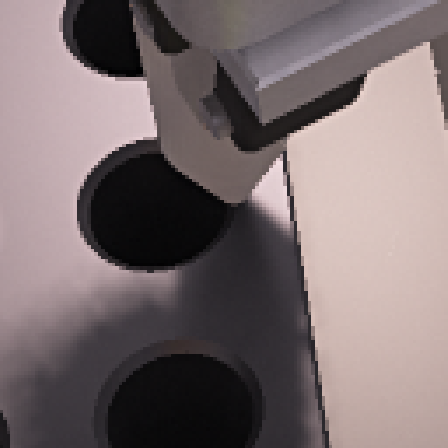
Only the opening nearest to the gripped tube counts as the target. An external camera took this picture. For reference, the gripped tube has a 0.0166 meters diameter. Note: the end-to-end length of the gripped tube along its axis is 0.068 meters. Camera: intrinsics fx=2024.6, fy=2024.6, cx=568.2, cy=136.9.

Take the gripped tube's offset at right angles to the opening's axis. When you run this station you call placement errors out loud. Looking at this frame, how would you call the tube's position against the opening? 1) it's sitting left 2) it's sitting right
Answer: 2
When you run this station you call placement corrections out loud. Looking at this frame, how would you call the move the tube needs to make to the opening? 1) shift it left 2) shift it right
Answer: 1
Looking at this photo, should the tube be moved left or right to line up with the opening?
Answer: It should be moved left.
